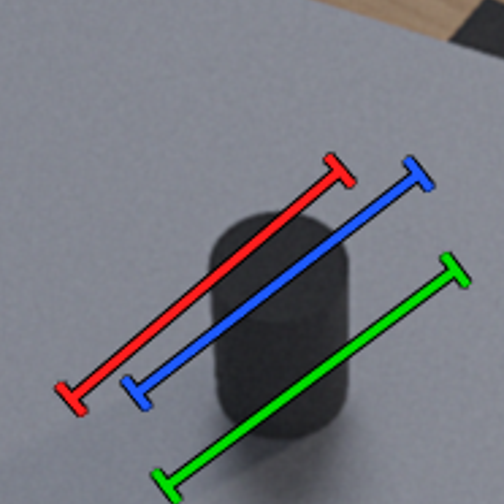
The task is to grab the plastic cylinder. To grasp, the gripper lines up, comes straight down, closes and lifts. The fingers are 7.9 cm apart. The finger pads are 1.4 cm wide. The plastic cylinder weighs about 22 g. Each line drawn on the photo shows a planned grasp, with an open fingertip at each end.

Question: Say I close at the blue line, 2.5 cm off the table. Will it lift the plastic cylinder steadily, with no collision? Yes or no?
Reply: Yes
